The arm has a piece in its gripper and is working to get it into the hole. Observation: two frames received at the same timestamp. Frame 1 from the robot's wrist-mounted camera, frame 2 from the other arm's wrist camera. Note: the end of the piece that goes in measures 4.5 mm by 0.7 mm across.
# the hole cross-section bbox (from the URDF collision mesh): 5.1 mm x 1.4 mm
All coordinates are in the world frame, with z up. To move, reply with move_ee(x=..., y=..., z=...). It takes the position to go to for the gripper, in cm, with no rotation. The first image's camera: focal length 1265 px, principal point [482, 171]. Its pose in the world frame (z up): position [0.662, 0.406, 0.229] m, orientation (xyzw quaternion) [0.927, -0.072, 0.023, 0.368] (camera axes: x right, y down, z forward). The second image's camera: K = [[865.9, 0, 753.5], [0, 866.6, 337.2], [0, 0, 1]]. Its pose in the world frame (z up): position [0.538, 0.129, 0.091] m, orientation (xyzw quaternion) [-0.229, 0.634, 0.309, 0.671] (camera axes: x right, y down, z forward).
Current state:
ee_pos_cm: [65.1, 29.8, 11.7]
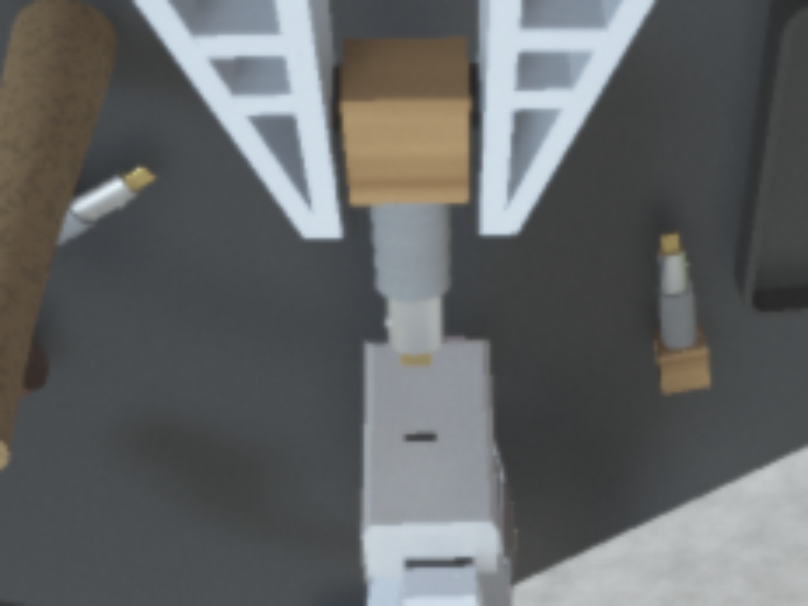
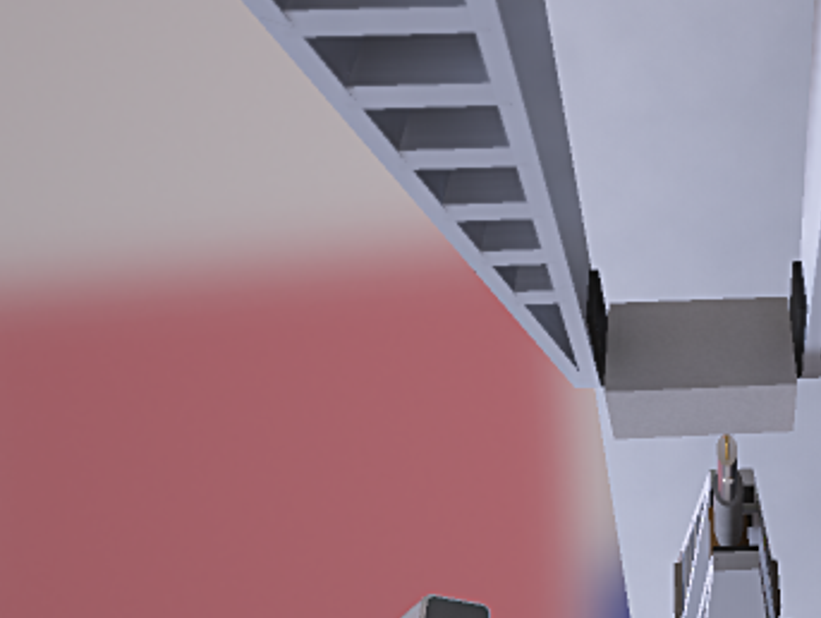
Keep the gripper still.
move_ee(x=65.1, y=29.8, z=11.7)
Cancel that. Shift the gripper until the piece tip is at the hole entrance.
move_ee(x=64.9, y=28.6, z=12.1)
